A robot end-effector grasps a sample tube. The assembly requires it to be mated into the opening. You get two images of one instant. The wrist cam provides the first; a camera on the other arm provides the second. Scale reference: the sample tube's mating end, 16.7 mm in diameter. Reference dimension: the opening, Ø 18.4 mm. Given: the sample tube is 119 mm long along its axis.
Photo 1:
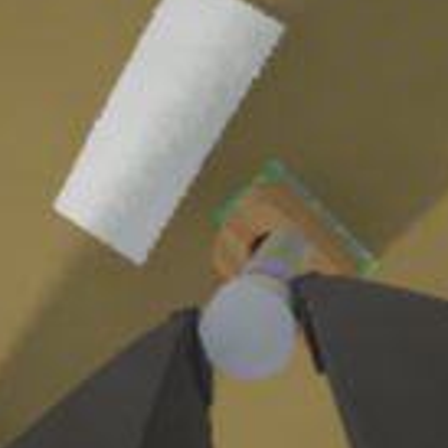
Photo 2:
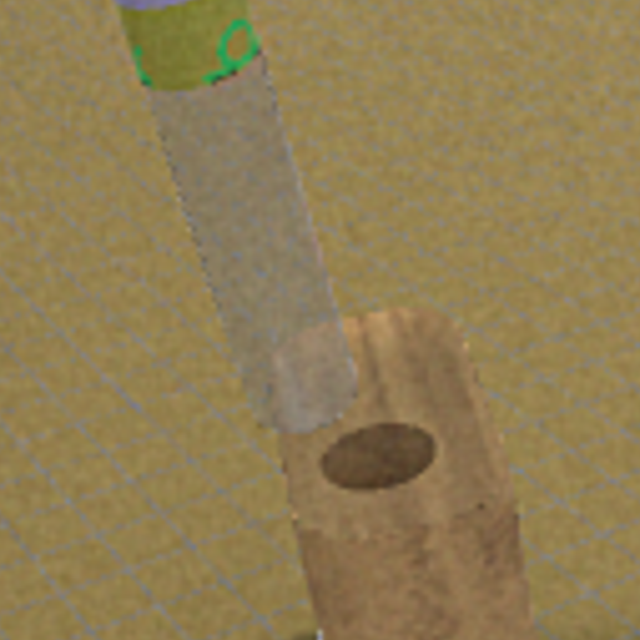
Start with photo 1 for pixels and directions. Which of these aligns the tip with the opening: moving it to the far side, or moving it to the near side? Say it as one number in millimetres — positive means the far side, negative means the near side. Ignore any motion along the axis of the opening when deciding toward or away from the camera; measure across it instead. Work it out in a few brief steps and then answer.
Photo 1: tip at (287, 248), opening at (271, 255)
Photo 2: tip at (306, 401), opening at (378, 456)
Let g be the gap along the axis, d the offset away from photo 1's camera, and s the offset to the right in photo 1
s ≈ 5.4 mm
In photo 1 it looks -3.8 mm out along the axis: 0.27 g + 0.96 d - 0.03 s = -3.8
In photo 2 it looks 10.3 mm out along the axis: 0.84 g + 0.31 d + 0.45 s = 10.3
Solving: g = 12.0 mm, d = -7.2 mm
Final answer: 7.2

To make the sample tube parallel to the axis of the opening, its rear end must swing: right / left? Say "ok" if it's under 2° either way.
right

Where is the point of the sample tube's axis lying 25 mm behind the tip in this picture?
(282, 259)

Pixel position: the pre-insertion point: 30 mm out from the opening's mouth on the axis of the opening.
(265, 278)

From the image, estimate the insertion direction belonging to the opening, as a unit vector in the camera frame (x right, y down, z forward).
[0.16, -0.26, 0.95]

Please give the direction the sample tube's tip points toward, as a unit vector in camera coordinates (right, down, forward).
[0.18, -0.14, 0.97]

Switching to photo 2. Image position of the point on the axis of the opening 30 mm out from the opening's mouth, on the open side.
(343, 287)

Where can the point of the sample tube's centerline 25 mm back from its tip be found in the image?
(264, 267)

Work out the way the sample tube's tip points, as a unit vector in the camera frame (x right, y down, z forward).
[0.22, 0.81, 0.55]

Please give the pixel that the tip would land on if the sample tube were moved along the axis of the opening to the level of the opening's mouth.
(321, 466)

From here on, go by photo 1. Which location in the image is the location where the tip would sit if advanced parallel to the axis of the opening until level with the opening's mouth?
(288, 240)
